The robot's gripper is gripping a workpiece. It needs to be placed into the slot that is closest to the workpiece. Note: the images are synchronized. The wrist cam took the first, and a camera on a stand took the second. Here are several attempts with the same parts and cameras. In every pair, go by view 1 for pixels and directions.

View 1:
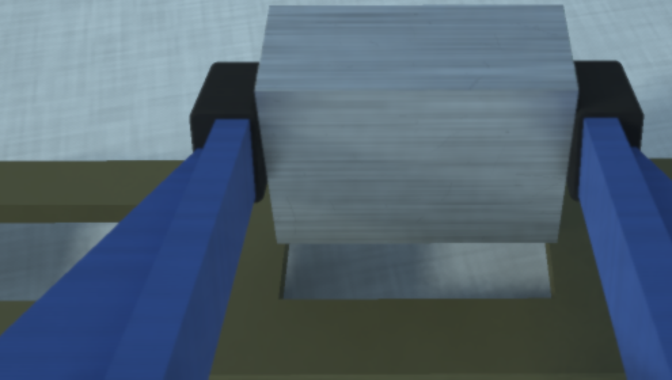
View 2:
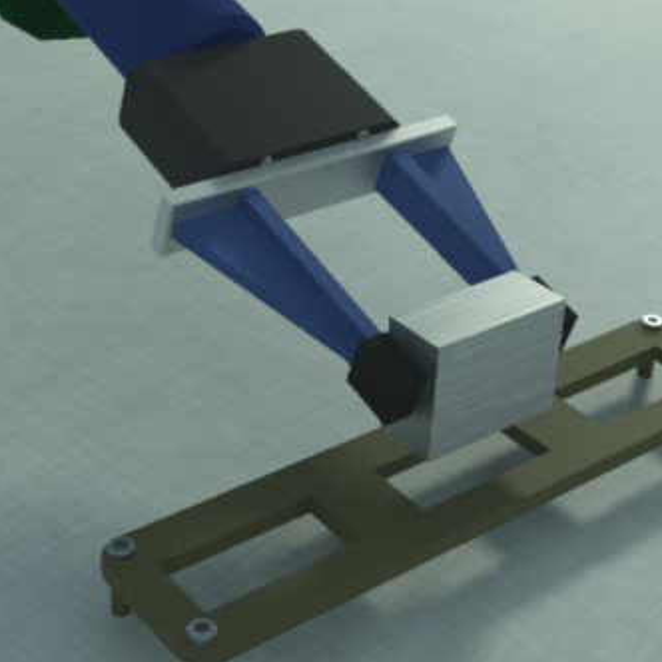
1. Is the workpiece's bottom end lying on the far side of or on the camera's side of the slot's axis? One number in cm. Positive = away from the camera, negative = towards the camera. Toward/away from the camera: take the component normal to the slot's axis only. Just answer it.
0.00

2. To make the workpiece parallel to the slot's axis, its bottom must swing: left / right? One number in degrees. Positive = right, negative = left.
0

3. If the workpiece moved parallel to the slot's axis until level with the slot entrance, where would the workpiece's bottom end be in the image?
[417, 249]

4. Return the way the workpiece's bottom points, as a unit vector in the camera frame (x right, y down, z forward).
[0.00, 0.75, 0.66]

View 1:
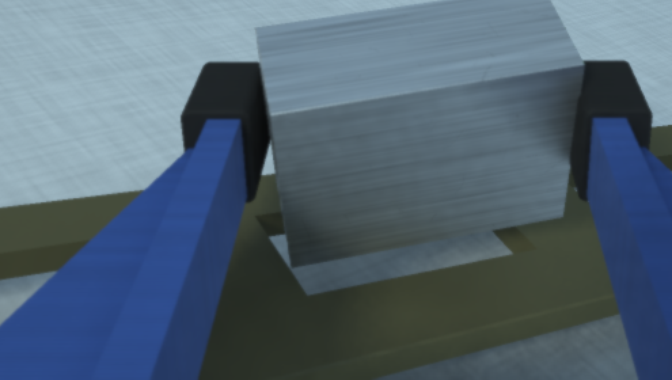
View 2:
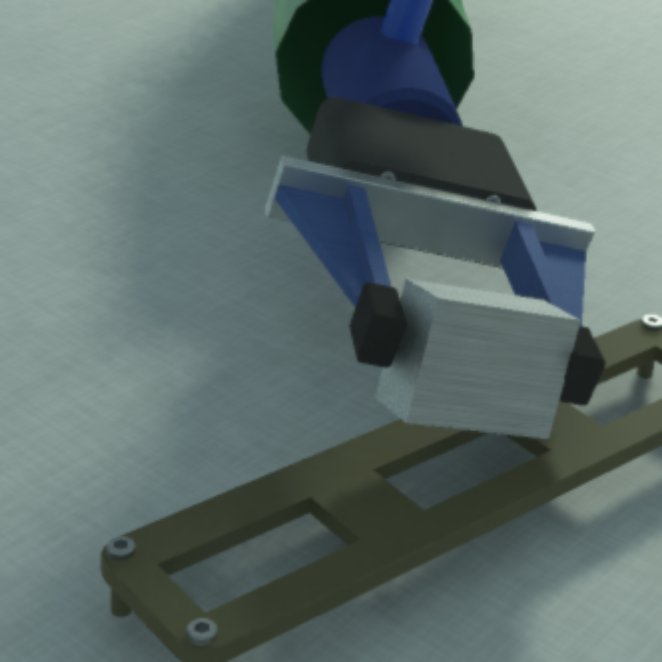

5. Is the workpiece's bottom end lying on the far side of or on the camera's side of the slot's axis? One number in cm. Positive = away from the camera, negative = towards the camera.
-0.39

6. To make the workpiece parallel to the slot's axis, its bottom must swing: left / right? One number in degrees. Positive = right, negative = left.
-11

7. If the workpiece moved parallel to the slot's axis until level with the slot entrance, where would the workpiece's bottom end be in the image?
[402, 247]

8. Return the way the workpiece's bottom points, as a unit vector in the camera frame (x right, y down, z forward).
[0.00, 0.75, 0.66]

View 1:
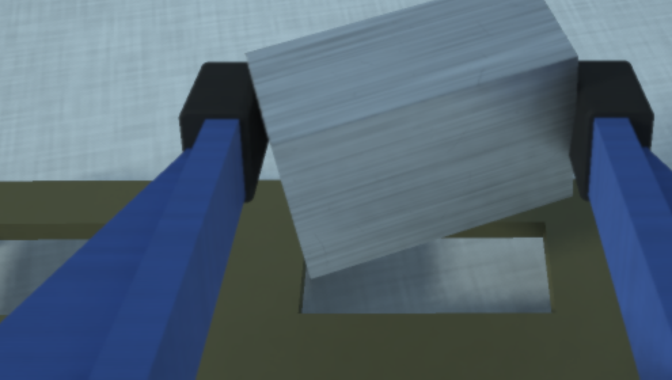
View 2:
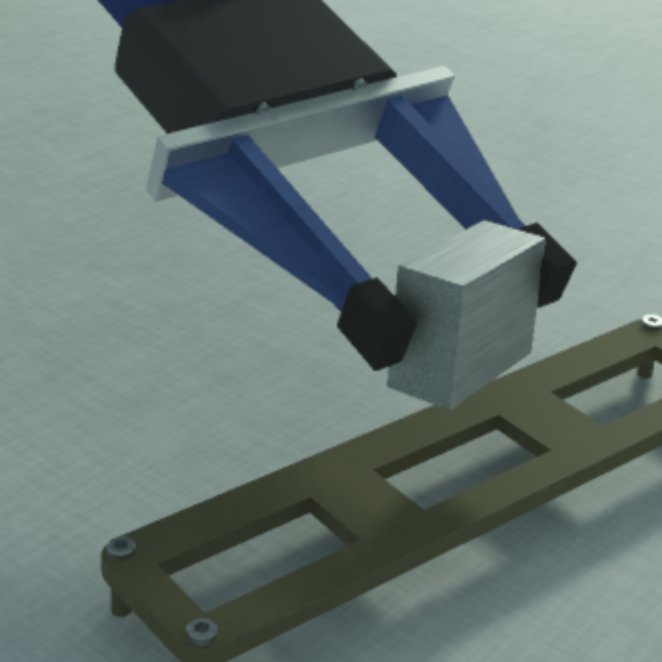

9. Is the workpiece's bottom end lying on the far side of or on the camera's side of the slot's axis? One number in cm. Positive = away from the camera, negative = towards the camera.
-0.41

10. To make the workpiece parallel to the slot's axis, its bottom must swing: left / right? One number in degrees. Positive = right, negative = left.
-5

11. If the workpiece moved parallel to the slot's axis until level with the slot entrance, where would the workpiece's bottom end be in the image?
[426, 284]

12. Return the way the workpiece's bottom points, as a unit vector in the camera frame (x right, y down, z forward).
[0.08, 0.69, 0.72]
